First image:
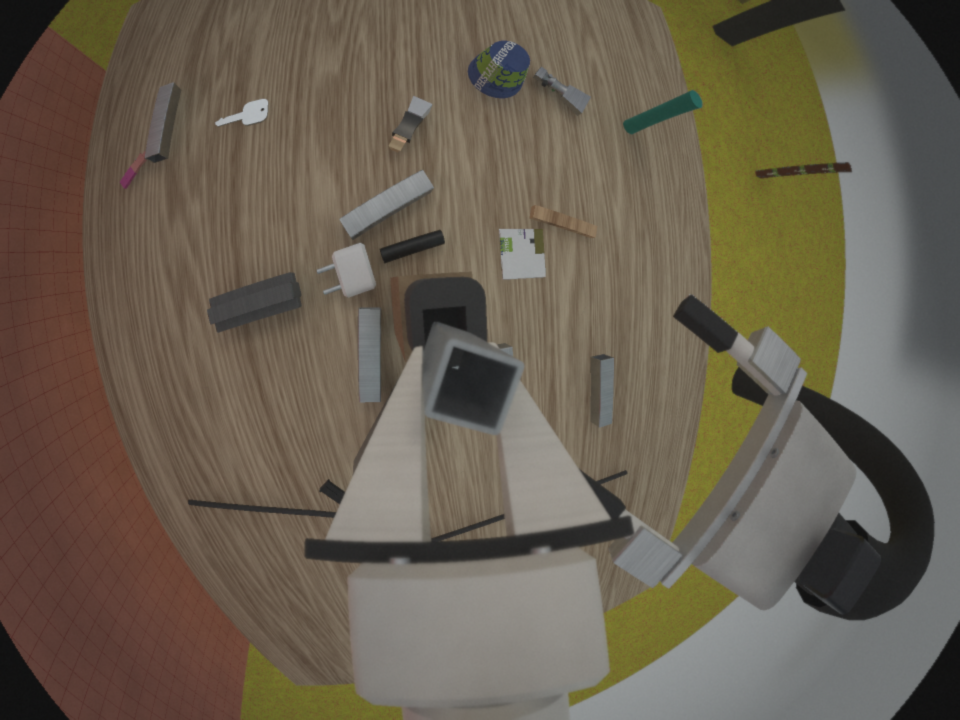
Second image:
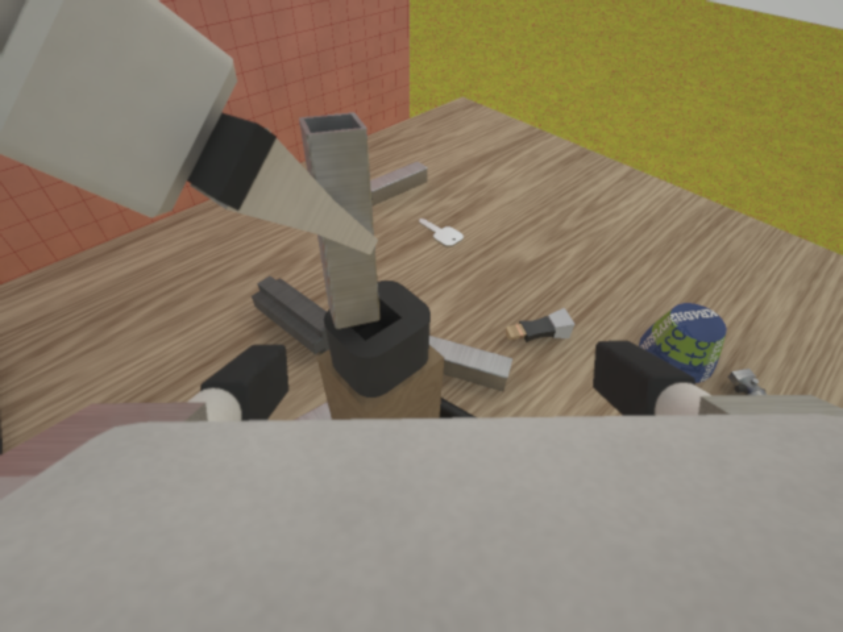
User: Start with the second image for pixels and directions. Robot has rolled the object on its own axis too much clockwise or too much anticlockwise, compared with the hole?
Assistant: clockwise
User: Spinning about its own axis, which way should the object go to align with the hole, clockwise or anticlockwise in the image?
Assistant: It should go anticlockwise.
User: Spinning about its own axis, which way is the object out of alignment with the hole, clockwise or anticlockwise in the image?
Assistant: It's out clockwise.
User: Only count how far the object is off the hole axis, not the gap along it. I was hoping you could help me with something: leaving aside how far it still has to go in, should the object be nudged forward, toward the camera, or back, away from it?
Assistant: back
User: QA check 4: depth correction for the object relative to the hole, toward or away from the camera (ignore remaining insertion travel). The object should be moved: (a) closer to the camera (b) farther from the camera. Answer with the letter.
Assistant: b
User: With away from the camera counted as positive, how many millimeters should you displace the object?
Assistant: 2.8 mm
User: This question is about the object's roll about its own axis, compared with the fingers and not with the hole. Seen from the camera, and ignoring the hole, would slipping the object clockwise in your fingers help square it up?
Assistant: No
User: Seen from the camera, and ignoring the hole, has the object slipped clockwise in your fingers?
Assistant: Yes
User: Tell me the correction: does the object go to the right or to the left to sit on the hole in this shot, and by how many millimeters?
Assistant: To the right, 7.1 millimeters
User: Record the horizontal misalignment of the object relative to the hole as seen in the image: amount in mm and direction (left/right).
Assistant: 7.1 mm left
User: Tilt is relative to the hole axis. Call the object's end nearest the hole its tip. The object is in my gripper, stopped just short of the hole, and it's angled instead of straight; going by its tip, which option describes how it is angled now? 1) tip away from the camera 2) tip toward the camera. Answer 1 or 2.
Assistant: 2
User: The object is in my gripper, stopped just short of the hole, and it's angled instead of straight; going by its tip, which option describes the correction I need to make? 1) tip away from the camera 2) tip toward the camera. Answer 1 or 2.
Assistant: 1
